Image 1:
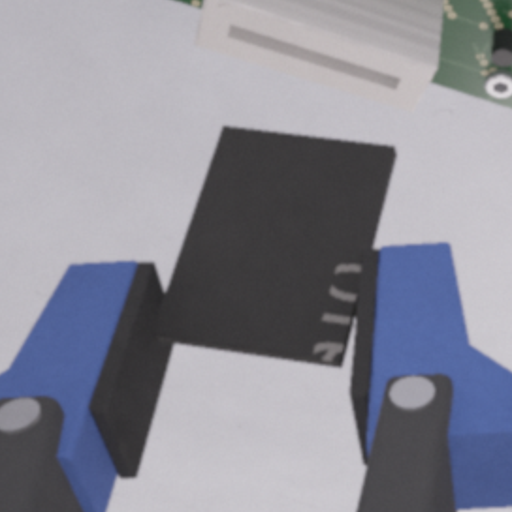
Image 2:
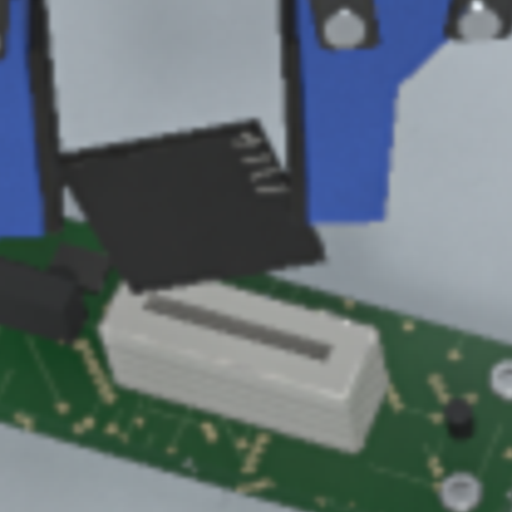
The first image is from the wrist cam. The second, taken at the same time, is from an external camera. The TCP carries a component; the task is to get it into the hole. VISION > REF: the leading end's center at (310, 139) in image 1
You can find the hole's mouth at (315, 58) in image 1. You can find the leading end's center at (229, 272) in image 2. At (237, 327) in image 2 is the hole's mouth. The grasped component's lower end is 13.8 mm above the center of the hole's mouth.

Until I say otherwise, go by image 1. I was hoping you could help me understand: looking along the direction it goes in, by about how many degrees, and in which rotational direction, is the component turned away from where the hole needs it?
25.2° counterclockwise
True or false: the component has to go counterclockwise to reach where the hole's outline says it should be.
False.
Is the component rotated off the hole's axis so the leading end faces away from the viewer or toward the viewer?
Toward
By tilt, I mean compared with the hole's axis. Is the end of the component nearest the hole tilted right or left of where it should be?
right
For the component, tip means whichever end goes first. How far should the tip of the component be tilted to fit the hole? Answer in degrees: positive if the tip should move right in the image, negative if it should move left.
-6.2°
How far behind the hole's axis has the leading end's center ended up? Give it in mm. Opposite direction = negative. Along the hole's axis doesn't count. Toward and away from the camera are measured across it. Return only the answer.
+0.5
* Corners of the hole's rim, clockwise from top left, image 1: (230, 24), (401, 78), (395, 89), (227, 36)
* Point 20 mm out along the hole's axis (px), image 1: (296, 172)
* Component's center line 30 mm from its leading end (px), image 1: (250, 337)
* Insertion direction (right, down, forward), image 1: [0.05, -0.88, 0.46]
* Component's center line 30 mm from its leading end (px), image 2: (160, 151)
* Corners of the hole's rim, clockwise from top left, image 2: (150, 292), (334, 345), (326, 362), (142, 309)
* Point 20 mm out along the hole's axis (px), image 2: (215, 240)
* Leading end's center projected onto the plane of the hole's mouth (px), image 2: (244, 332)
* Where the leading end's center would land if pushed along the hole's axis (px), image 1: (322, 62)
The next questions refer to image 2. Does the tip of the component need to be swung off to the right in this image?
No.
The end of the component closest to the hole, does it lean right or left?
It leans right.
